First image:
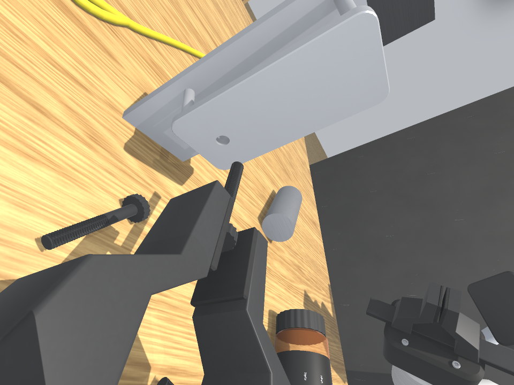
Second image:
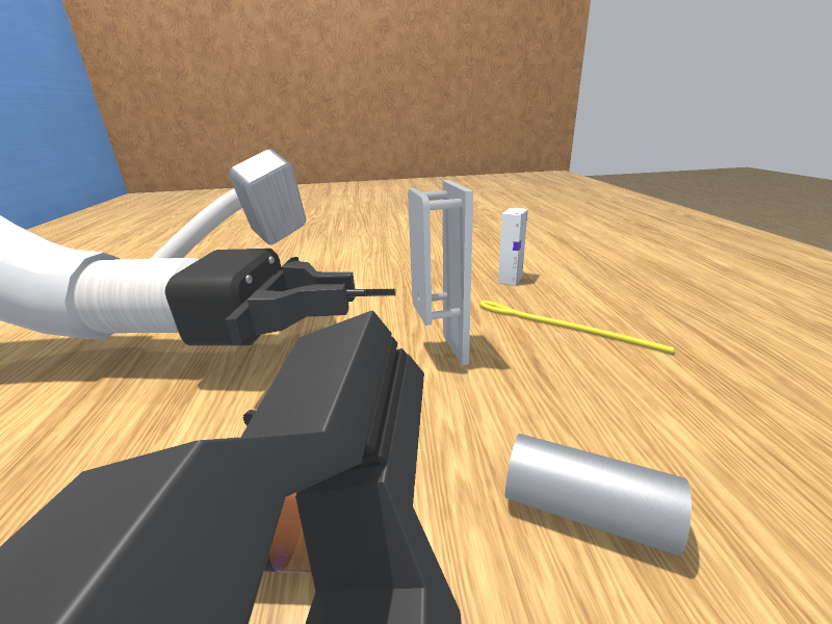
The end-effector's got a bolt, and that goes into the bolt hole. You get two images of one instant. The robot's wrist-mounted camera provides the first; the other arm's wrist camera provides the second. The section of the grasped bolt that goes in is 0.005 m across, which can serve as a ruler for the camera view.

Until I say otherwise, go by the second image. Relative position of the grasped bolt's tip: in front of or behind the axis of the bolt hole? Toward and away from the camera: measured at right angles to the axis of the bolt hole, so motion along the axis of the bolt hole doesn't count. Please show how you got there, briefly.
The second image: leading end at (395, 292), bolt hole at (418, 296)
The first image: leading end at (237, 166), bolt hole at (222, 140)
Let g be the gap along the axis, d the offset away from the second image's camera, and s the offset downward in the second image
s ≈ -4.6 mm
In the second image it looks 14.2 mm out along the axis: 0.98 g + 0.22 d = 14.2
In the first image it looks 5.9 mm across the axis (right is positive): -0.88 d - 0.48 s = 5.9
Solving: g = 15.4 mm, d = -4.2 mm
=> In front

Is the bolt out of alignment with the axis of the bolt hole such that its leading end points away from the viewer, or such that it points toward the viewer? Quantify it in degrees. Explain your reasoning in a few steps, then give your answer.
If it were straight, the bolt would be seen about 81° from end-on
It's seen about 99° from end-on
Its tail end leans 99 - 81 = 18° away from the viewer, so its leading end points toward the viewer
=> Toward, 18 degrees

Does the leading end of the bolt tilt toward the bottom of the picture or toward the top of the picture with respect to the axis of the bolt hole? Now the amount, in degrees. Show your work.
Leading end at (395, 292)
30 mm back along its center line: (349, 292)
If it were straight, that would be at (347, 298)
The difference has a component of 5.6 px toward the top of the picture
At about 1.59 px/mm, that's 5.6 / 1.59 = 3.5 mm
Its tail end leans asin(3.5 / 30) = 7° that way, so its leading end points toward the bottom of the picture
=> Down, 7 degrees
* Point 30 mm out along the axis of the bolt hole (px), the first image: (222, 200)
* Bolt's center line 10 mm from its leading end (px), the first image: (233, 182)
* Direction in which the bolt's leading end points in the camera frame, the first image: [0.12, -0.67, 0.74]
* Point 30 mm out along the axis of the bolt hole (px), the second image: (372, 302)
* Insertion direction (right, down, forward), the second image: [0.97, -0.14, 0.21]
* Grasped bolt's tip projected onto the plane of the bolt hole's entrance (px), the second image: (418, 289)
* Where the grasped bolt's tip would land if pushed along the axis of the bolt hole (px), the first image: (236, 137)
